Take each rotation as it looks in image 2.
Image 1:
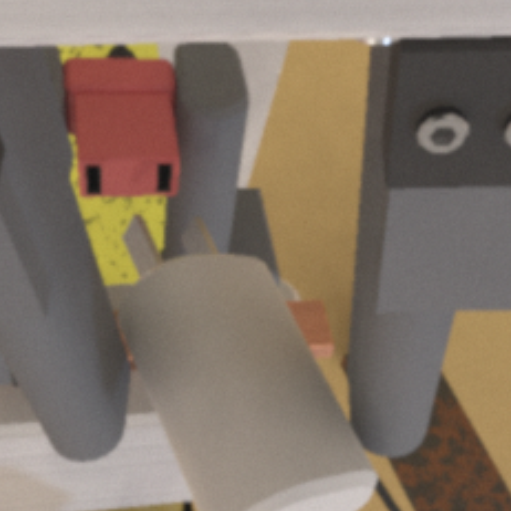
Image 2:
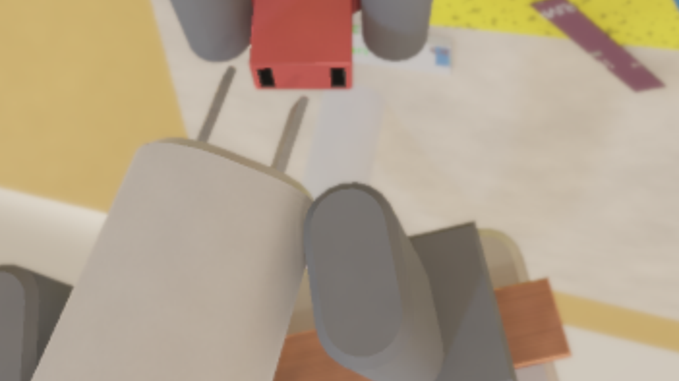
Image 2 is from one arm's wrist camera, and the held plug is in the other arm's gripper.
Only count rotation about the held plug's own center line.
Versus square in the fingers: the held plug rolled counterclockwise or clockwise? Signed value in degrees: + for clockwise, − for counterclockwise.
33

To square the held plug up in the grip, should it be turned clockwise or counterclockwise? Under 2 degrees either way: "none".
counterclockwise
